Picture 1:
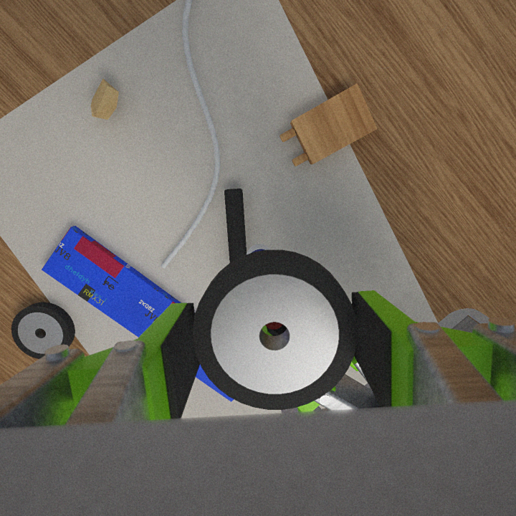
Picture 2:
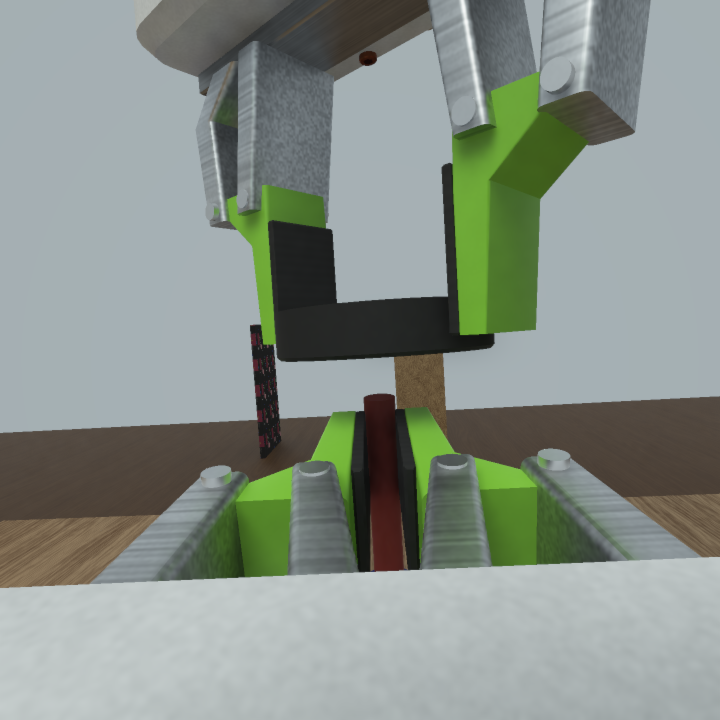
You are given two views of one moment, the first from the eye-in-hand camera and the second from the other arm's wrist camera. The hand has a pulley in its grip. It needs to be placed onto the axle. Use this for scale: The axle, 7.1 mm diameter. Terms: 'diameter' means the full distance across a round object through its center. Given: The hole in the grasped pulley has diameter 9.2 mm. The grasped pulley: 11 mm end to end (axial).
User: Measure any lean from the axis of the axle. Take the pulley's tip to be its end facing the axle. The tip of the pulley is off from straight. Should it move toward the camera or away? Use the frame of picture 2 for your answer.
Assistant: away
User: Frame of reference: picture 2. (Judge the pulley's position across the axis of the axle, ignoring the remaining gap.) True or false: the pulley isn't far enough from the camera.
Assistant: False
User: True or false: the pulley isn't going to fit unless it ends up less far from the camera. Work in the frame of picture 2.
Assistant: True
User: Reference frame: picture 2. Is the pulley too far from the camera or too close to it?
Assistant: Too far from the camera, by 3 mm.
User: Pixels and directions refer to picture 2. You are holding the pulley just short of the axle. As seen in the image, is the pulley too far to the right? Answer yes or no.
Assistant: Yes
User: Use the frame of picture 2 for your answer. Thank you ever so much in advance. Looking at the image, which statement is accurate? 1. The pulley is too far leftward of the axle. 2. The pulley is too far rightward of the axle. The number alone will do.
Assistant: 2
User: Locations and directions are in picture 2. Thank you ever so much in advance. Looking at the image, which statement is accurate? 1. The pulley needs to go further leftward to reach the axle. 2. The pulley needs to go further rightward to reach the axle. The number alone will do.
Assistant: 1
